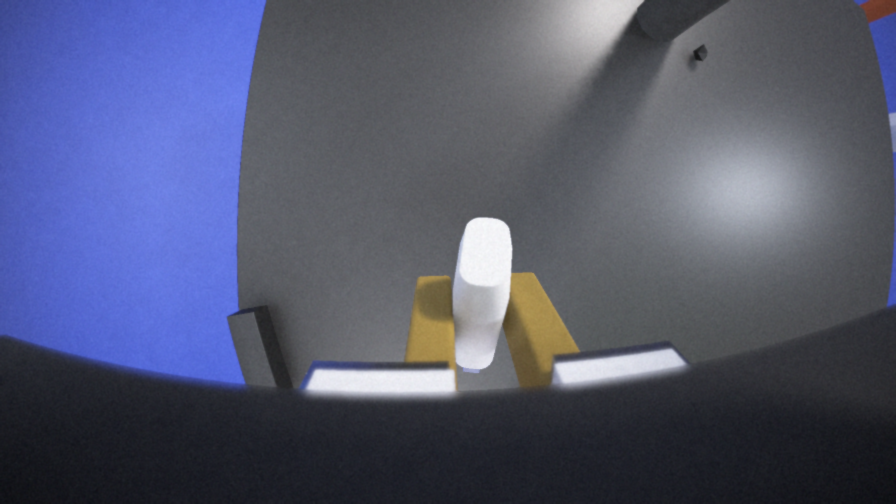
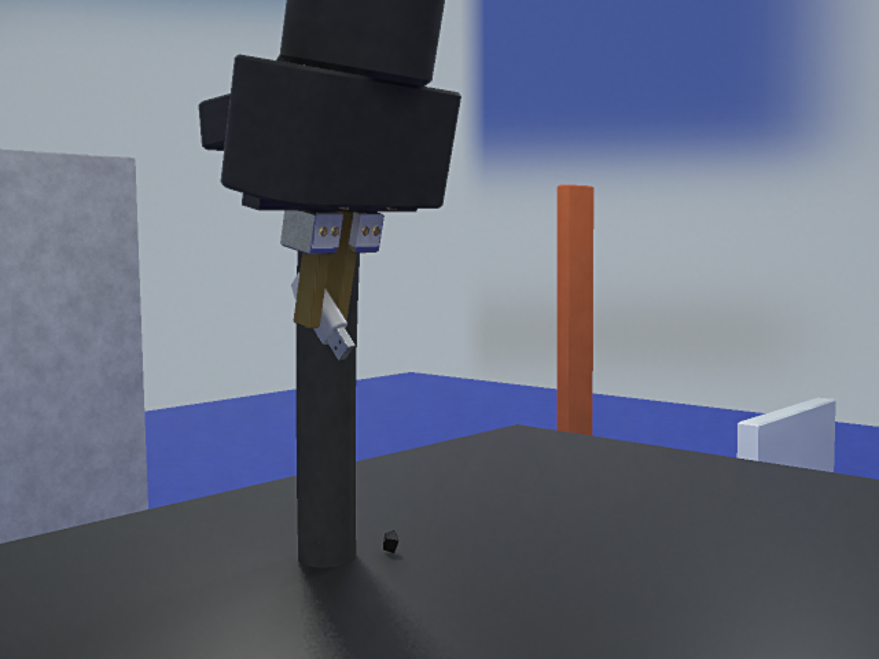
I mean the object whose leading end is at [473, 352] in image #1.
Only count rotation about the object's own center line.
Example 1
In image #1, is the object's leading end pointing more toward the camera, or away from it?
away
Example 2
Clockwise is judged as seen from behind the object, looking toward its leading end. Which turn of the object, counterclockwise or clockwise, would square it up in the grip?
counterclockwise
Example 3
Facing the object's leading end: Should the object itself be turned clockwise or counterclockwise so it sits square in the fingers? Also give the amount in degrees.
10° clockwise
